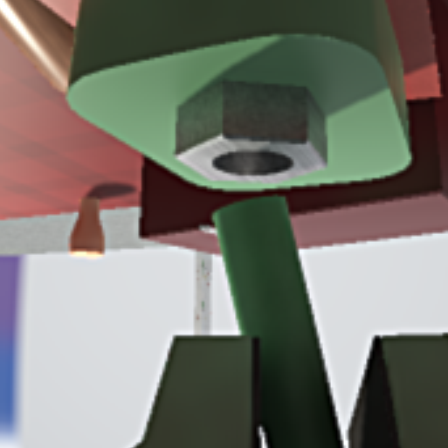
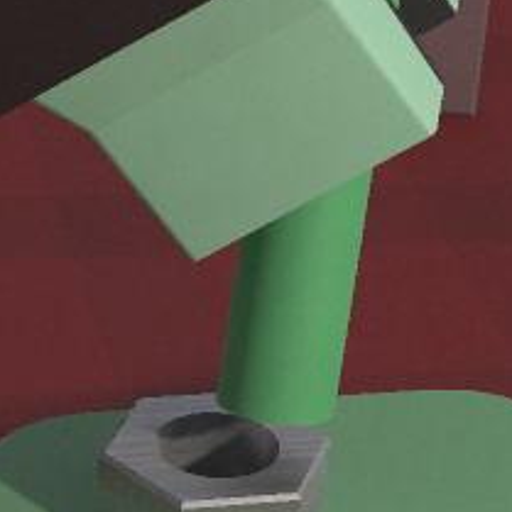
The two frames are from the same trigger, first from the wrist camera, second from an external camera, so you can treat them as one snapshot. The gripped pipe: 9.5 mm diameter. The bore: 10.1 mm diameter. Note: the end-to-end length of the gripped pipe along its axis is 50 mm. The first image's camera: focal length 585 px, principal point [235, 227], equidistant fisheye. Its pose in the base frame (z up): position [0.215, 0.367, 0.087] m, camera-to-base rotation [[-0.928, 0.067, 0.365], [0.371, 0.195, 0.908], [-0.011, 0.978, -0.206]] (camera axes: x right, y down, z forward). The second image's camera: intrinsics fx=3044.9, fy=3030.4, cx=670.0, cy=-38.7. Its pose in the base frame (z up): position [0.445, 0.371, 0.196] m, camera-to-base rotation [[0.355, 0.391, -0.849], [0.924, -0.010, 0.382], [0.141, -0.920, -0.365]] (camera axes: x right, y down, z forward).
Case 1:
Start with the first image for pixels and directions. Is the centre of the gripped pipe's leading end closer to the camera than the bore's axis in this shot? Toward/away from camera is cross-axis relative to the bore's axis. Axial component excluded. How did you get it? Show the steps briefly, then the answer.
The first image: leading end at [249, 207], bore at [252, 163]
The second image: leading end at [275, 406], bore at [217, 444]
Let g be the gap along the axis, d the offset away from the first image's camera, and s the offset to the right in the first image
s ≈ -0.4 mm
In the first image it looks 5.6 mm out along the axis: 0.95 g + 0.31 d = 5.6
In the second image it looks 4.3 mm across the axis (right is positive): 1.0 d + 0.07 s = 4.3
Solving: g = 4.5 mm, d = 4.3 mm
Answer: no
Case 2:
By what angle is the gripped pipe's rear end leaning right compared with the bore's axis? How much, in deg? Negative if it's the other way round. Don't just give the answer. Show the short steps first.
Leading end at [249, 207]
20 mm back along its center line: [285, 362]
If it were straight, that would be at [247, 366]
The difference has a component of 37.6 px right
At about 8.12 px/mm, that's 37.6 / 8.12 = 4.6 mm
Its rear end leans asin(4.6 / 20) = 13° that way, so its leading end points left
Answer: 13
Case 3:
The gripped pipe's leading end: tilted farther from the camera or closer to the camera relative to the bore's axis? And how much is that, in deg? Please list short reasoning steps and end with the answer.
If it were straight, the gripped pipe would be seen about 76° from end-on
It's seen about 78° from end-on
Its rear end leans 78 - 76 = 2° farther from the camera, so its leading end points closer to the camera
Answer: closer, 2 degrees
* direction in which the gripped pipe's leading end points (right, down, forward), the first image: [-0.22, -0.96, 0.18]
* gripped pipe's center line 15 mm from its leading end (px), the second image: [303, 226]
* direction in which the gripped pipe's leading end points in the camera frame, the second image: [-0.17, 0.98, 0.14]
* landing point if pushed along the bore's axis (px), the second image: [269, 453]
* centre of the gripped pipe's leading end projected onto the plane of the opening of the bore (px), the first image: [249, 174]
